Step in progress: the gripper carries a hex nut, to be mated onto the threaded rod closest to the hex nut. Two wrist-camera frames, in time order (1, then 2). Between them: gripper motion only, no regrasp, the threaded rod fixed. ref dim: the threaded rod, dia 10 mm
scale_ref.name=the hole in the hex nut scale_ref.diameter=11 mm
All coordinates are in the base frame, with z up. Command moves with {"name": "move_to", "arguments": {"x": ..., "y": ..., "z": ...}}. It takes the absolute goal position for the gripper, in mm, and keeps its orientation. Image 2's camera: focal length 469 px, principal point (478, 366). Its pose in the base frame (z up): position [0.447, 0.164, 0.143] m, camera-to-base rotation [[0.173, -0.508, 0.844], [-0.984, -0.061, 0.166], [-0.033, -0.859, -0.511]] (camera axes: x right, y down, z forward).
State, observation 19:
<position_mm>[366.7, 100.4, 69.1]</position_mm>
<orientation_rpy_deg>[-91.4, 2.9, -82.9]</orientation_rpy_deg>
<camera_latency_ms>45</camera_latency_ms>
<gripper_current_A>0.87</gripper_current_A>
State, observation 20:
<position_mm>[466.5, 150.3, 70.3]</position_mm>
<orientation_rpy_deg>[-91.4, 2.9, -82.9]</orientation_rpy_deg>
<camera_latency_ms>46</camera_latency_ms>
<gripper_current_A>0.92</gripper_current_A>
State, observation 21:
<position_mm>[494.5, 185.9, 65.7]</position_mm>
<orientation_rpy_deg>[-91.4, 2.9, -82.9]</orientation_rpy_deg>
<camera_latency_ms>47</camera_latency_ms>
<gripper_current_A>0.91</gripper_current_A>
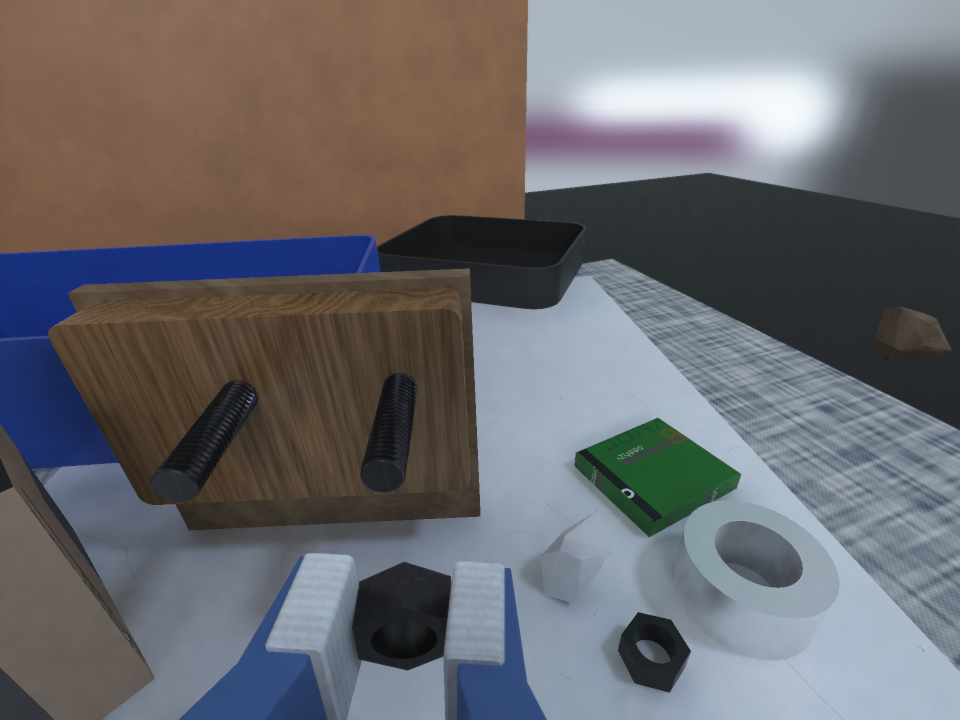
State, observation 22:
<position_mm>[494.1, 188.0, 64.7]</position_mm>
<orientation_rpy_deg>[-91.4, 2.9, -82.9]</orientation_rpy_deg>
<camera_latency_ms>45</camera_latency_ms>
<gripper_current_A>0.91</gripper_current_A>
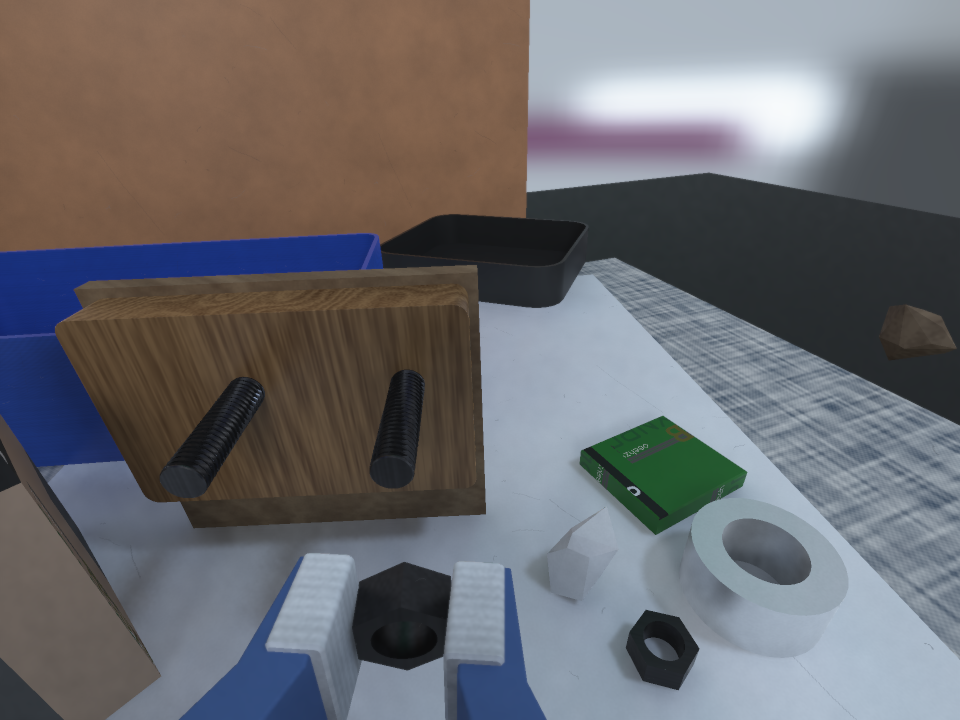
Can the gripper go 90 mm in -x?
{"name": "move_to", "arguments": {"x": 404.1, "y": 188.0, "z": 64.7}}

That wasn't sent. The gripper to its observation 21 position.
{"name": "move_to", "arguments": {"x": 494.5, "y": 185.9, "z": 65.7}}

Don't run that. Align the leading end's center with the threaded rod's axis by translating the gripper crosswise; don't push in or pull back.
{"name": "move_to", "arguments": {"x": 493.1, "y": 192.8, "z": 71.9}}
